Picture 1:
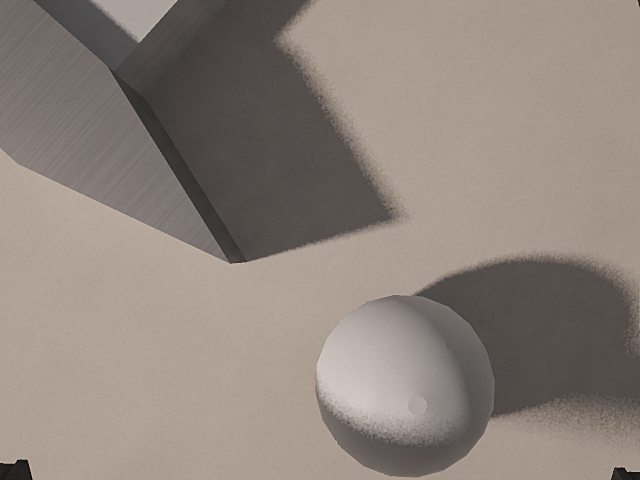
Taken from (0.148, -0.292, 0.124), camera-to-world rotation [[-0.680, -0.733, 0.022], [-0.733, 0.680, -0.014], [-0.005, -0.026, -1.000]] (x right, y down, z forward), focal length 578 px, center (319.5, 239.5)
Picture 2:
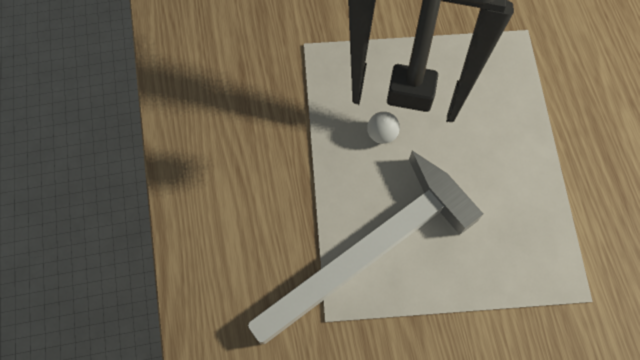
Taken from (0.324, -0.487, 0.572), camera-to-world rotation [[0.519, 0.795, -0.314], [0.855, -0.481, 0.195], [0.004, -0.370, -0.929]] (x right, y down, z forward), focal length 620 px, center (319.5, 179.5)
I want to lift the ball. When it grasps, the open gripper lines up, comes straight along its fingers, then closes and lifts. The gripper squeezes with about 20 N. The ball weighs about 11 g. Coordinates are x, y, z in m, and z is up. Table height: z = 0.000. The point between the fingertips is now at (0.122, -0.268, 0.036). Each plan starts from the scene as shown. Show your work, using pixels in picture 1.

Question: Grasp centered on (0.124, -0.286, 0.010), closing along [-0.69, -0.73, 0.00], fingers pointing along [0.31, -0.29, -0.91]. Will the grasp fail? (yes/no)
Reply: Open fingertips: (168, 362) and (602, 367)
Their height above the table: 0.010 m
Way in: clear.
The fingers overlap it by 0.023 m from their tips.
Width at the pads: 0.031 m
Once gripped, the pads press on it head-on.
Weight: about 11 g
Center of mass: (403, 382)
The pads can hold that.
Answer: no

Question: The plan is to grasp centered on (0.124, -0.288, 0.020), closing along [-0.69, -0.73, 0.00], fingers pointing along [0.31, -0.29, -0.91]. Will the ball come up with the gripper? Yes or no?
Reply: Open fingertips: (159, 367) and (636, 373)
Their height above the table: 0.020 m
Way in: clear.
The fingers overlap it by 0.014 m from their tips.
Width at the pads: 0.031 m
Once gripped, the pads press on it about 10° from head-on.
Weight: about 11 g
Center of mass: (403, 382)
The pads can hold that.
Answer: Yes
